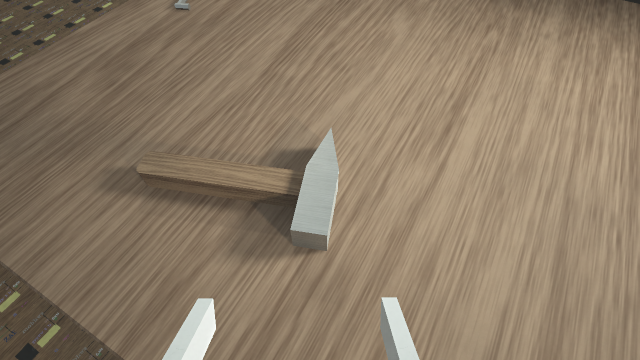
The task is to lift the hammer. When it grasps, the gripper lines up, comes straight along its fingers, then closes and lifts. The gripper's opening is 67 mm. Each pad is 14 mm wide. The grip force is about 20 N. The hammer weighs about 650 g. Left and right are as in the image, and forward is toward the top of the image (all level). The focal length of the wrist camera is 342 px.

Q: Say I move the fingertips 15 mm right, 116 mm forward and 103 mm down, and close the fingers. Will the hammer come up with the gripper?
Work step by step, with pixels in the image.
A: Open fingertips: (289, 201) and (368, 201)
Their height above the table: 22 mm
Way in: clear.
The fingers overlap it by 19 mm from their tips.
Width at the pads: 29 mm
Once gripped, the pads press on it head-on.
Weight: about 650 g
Center of mass: (310, 192)
The pads can hold that.
Answer: Yes.
